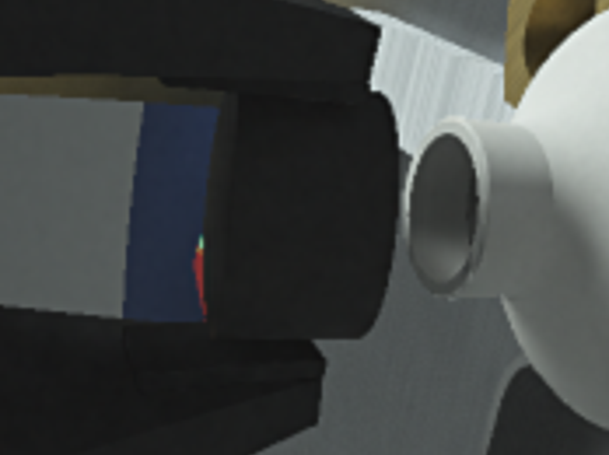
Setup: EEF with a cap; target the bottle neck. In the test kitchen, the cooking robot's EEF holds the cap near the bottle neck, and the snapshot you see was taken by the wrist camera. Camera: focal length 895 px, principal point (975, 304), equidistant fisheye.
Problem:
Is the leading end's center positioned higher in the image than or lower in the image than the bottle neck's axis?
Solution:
Lower
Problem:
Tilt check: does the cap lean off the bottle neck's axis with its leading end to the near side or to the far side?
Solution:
Near side
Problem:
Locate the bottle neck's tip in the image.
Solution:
(441, 207)
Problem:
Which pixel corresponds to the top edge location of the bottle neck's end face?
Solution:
(447, 120)
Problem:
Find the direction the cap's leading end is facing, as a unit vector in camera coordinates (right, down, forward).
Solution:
[0.57, 0.02, 0.82]
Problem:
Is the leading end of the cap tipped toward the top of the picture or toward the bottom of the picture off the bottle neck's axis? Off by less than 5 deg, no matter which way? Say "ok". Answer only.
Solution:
ok
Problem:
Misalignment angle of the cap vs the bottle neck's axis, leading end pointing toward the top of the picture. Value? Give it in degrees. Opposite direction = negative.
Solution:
-3
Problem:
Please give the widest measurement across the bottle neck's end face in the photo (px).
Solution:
174
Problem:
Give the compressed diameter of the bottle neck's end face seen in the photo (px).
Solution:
82
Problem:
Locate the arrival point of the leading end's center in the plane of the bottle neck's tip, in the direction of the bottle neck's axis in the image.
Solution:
(438, 216)
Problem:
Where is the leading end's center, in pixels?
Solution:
(363, 214)
